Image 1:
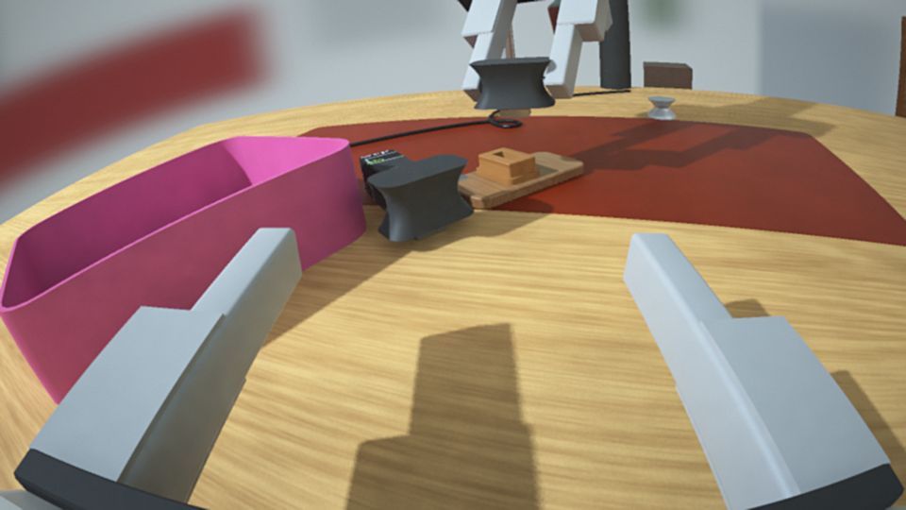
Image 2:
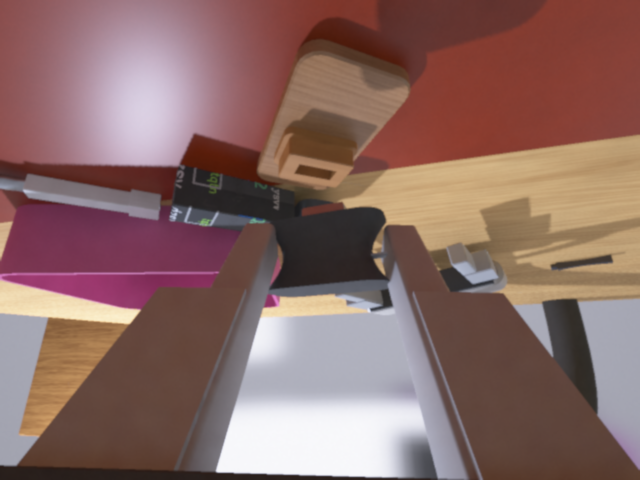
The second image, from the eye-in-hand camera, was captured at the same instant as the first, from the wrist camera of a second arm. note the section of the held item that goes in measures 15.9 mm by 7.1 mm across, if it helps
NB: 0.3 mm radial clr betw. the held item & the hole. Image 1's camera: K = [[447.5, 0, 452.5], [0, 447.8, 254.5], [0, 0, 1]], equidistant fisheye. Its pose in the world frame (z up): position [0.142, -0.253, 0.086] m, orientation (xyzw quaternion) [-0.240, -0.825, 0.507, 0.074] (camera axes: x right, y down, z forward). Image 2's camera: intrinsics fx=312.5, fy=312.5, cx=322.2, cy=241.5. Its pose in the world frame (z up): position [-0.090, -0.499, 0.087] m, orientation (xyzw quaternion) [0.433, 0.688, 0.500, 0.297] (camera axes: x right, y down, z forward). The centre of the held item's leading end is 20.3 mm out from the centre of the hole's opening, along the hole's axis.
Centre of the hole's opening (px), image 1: (506, 155)
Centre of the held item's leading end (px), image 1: (515, 115)
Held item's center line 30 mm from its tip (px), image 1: (511, 61)
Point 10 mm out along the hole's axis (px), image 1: (504, 137)
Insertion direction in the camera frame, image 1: [0.12, 0.87, 0.47]
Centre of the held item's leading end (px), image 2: (325, 208)
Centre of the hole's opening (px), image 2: (315, 172)
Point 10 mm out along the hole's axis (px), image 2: (315, 193)
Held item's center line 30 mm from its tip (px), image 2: (329, 288)
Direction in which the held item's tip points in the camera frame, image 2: [-0.05, -0.96, 0.29]
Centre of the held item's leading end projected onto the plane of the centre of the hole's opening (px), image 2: (323, 161)
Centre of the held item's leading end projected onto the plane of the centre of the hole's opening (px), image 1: (518, 151)
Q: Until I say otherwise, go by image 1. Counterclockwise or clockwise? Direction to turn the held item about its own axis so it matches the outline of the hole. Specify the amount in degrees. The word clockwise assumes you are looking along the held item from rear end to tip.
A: Clockwise, 40°
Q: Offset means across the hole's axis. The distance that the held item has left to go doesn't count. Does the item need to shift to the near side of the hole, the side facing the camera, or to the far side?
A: near
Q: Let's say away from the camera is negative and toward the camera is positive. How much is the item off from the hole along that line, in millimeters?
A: -5.3 mm
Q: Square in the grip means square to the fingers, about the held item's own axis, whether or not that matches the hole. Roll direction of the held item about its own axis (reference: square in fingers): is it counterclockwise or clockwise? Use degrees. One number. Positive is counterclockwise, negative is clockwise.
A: +17
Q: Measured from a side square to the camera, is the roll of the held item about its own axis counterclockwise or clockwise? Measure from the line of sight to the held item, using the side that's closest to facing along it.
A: Clockwise
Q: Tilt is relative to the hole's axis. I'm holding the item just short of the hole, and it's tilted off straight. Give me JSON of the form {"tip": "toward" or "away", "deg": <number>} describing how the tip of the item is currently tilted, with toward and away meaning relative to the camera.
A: {"tip": "away", "deg": 2}
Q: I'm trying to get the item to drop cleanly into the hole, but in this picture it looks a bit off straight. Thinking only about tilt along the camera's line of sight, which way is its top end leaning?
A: Toward the camera
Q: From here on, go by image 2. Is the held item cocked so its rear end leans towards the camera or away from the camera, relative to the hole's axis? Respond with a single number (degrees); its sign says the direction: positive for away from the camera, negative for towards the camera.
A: +2
